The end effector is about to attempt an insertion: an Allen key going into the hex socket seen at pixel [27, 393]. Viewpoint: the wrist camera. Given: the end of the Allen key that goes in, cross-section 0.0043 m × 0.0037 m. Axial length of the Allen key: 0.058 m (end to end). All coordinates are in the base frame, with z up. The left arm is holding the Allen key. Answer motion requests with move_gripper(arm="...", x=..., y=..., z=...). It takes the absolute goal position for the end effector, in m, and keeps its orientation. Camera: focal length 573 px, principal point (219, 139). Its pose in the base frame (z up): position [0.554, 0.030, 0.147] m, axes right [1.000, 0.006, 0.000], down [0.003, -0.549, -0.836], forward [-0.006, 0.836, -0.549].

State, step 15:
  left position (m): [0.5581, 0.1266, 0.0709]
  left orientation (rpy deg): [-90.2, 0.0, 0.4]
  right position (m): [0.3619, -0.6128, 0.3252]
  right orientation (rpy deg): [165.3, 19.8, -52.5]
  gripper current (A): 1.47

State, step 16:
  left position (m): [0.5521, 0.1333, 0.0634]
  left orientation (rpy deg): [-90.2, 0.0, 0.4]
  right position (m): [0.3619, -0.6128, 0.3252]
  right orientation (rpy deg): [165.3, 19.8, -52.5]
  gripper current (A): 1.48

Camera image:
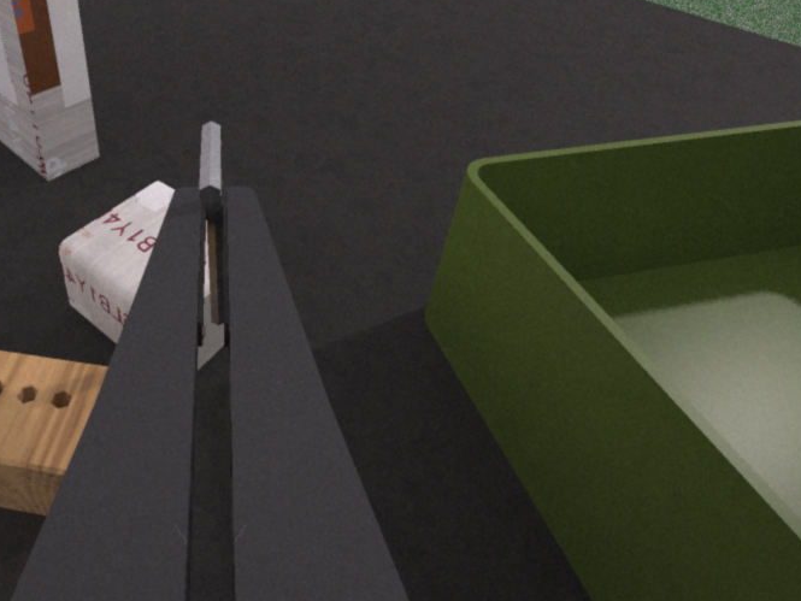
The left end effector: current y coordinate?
0.1333 m
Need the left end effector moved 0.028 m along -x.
move_gripper(arm="left", x=0.5241, y=0.1333, z=0.0634)
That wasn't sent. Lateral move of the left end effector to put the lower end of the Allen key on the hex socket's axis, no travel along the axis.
move_gripper(arm="left", x=0.5068, y=0.1168, z=0.0634)
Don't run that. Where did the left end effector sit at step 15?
[0.5581, 0.1266, 0.0709]
